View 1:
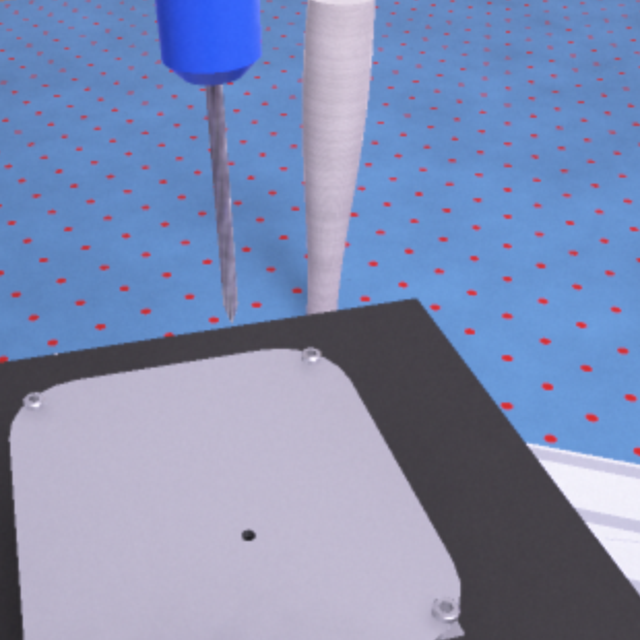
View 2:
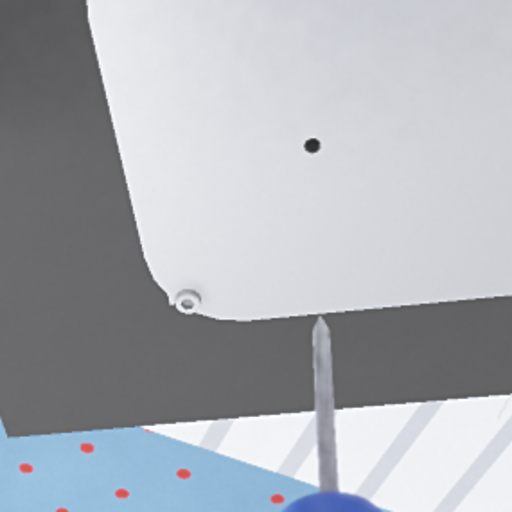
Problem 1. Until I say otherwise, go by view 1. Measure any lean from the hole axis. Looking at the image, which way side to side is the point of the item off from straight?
Right
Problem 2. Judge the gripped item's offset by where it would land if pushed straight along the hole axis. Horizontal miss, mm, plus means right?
-2.0 mm
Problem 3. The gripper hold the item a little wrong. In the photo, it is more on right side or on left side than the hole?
Left side
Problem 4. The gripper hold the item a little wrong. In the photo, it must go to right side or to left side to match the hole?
Right side
